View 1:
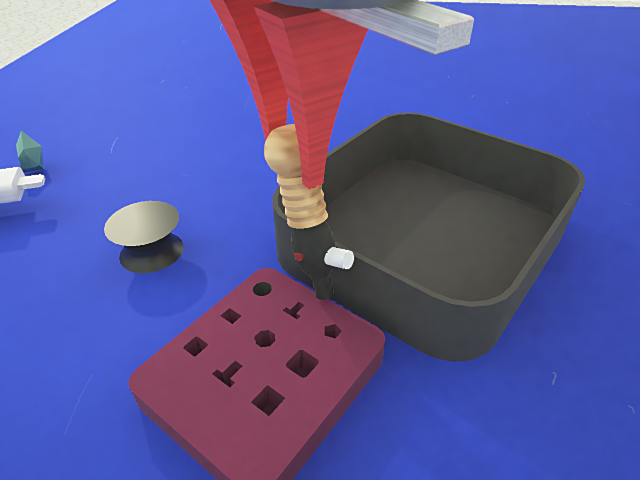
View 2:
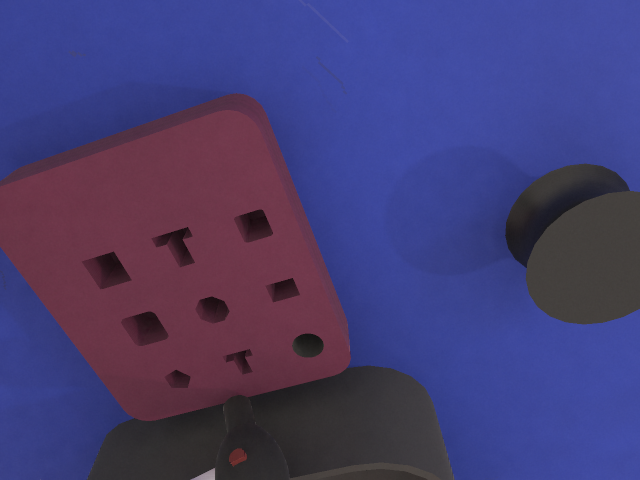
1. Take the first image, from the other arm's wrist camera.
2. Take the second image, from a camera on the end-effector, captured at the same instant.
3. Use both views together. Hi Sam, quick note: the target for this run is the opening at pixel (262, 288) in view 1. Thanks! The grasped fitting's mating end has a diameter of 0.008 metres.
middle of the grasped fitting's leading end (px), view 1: [324, 294]
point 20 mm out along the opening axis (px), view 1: [258, 256]
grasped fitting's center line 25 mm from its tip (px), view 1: [313, 244]
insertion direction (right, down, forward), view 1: [0.01, 0.76, 0.65]
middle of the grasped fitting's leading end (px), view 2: [236, 405]
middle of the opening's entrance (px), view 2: [308, 345]
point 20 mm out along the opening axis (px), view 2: [307, 402]
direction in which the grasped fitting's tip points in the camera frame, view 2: [-0.29, -0.46, 0.84]
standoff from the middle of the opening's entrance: 2.6 mm
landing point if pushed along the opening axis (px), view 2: [238, 398]
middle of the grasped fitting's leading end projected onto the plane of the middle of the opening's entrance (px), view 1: [324, 298]

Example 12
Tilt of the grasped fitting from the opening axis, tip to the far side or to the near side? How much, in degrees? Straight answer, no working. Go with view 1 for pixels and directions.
near side, 14°

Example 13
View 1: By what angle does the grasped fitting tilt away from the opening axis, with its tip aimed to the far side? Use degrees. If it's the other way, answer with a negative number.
-14

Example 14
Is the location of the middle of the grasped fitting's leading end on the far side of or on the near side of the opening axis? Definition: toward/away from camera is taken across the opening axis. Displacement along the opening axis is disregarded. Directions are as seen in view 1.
near side

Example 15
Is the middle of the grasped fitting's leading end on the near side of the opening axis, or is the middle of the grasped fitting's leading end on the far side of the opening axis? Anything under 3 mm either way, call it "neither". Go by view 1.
near side

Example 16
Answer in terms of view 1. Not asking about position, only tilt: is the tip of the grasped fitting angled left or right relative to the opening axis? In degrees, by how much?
right, 9°
